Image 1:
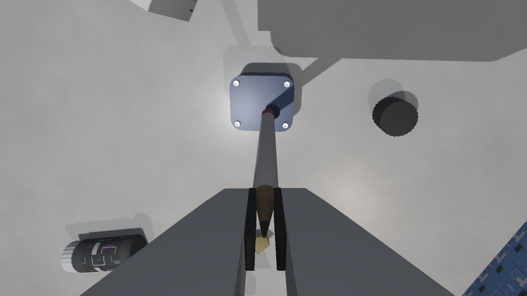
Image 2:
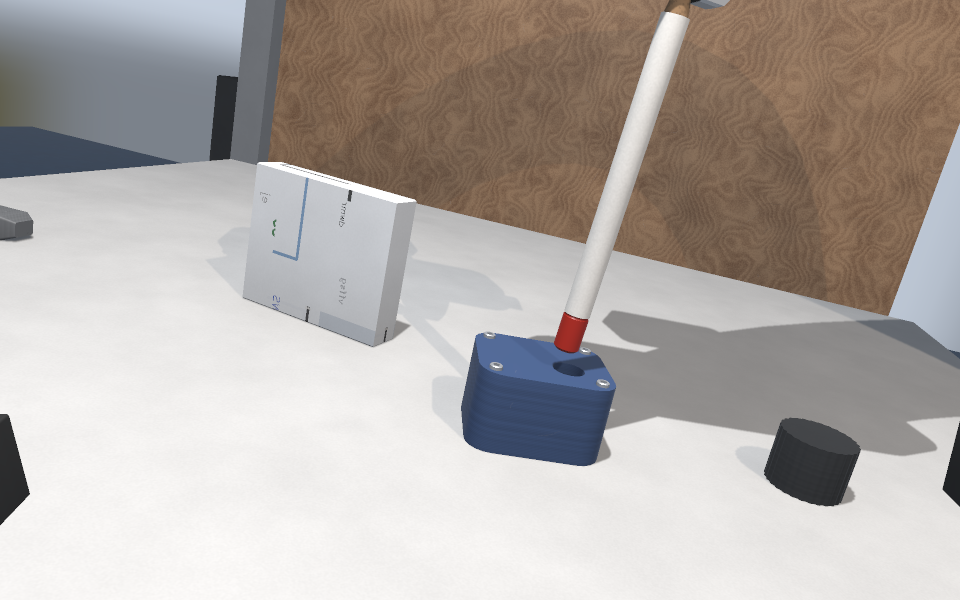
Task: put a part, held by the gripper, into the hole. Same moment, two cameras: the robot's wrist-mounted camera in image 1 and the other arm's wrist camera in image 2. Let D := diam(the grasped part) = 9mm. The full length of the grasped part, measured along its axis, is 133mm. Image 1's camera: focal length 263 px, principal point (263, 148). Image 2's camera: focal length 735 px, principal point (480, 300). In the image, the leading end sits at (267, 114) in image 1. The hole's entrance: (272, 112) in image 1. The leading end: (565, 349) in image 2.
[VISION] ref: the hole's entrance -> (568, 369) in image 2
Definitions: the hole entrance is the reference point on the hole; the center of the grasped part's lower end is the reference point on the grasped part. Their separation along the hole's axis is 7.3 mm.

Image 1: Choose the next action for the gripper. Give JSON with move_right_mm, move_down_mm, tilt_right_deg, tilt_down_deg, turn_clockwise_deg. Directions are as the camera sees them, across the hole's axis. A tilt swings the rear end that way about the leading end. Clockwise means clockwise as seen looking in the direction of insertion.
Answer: {"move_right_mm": 3.0, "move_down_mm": -0.1, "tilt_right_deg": -4, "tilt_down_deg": 0, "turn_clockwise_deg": 0}
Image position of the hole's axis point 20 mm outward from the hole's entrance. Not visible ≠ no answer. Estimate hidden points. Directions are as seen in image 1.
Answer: (270, 118)
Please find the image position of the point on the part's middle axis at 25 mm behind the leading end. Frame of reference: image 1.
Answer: (267, 123)
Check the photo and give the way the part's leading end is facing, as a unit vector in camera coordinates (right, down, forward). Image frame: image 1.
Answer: [0.02, -0.36, 0.93]
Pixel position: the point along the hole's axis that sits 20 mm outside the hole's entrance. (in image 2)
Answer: (582, 316)
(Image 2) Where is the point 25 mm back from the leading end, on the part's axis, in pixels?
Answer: (587, 282)
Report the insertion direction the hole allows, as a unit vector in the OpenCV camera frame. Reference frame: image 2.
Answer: [-0.19, 0.94, 0.28]
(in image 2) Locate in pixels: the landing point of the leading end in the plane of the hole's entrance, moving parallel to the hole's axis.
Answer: (560, 368)
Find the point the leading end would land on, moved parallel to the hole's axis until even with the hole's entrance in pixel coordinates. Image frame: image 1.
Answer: (268, 112)
